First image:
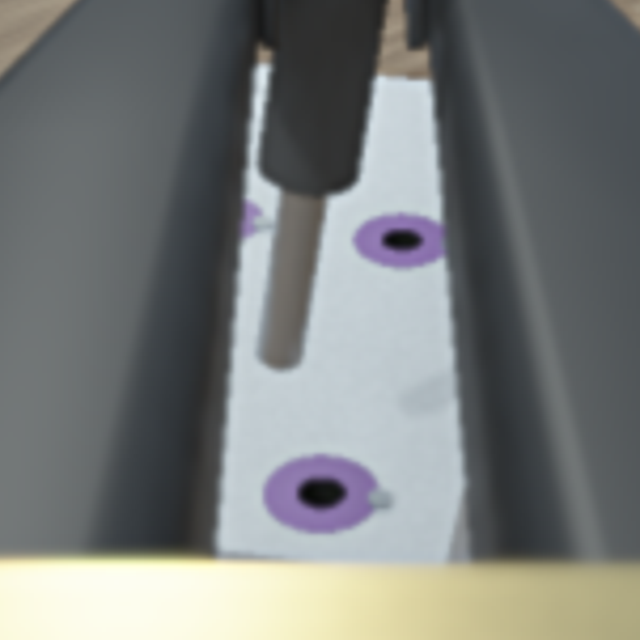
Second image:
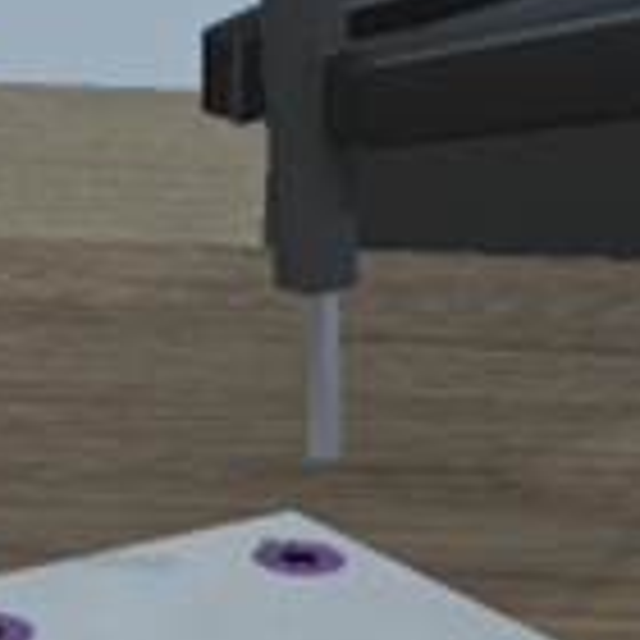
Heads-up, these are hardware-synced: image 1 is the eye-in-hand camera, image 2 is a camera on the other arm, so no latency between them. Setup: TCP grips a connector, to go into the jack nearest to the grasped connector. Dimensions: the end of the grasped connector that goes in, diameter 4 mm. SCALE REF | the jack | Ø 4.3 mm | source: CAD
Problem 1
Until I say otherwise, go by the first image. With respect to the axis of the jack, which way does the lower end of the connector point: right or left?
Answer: left

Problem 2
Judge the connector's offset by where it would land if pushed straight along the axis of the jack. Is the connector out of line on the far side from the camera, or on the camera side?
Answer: On the far side from the camera, 1.3 mm.
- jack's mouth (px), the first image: [321, 493]
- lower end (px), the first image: [278, 361]
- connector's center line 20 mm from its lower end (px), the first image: [311, 146]
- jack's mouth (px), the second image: [299, 558]
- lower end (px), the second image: [324, 460]
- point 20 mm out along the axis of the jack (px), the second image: [310, 373]
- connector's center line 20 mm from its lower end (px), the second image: [315, 264]
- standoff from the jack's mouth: 11.9 mm
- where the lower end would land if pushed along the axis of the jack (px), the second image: [317, 570]
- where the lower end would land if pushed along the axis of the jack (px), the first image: [279, 483]

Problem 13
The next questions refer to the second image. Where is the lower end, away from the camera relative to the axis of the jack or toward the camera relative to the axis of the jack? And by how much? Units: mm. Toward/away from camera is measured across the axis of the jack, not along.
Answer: 3.1 mm toward
